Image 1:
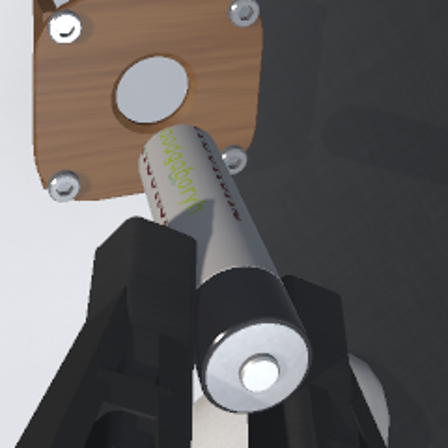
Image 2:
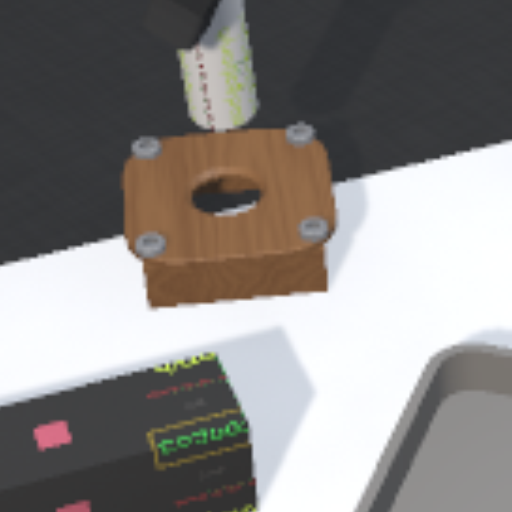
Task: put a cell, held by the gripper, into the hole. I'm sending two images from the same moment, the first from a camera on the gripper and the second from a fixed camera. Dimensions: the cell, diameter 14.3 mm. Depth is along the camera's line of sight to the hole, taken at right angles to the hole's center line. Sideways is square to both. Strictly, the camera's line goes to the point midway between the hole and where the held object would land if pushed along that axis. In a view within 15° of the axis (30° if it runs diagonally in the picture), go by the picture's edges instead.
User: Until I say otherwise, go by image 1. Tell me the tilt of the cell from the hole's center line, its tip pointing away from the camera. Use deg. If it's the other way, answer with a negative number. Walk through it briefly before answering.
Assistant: Tip at (178, 160)
50 mm back along its center line: (257, 368)
If it were straight, that would be at (306, 371)
The difference has a component of 27.4 px towards the camera
At about 5.57 px/mm, that's 27.4 / 5.57 = 4.9 mm
Its tail end leans asin(4.9 / 50) = 6° that way, so its tip points away from the camera
=> 6
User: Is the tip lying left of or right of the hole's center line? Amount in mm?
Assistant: left, 2.8 mm
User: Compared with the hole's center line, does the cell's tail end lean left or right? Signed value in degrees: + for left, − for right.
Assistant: 5
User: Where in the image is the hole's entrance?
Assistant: (154, 93)
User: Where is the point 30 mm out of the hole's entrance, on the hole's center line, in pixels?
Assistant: (206, 174)
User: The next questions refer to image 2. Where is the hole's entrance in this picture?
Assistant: (225, 190)
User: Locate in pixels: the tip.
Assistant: (223, 108)
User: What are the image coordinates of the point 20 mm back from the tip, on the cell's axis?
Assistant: (211, 33)
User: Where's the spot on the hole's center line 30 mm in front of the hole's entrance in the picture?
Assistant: (212, 72)
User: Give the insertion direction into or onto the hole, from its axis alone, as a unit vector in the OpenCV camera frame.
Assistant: [0.01, 0.77, 0.64]
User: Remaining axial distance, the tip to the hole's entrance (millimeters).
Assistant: 22.4 mm
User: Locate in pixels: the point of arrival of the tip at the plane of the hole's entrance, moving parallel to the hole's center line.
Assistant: (232, 196)
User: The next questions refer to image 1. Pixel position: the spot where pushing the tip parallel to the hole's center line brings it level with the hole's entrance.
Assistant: (143, 101)
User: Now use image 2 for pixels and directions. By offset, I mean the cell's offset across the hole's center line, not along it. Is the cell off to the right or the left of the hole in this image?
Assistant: The right
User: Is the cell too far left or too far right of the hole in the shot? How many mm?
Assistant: Right, 1.4 mm
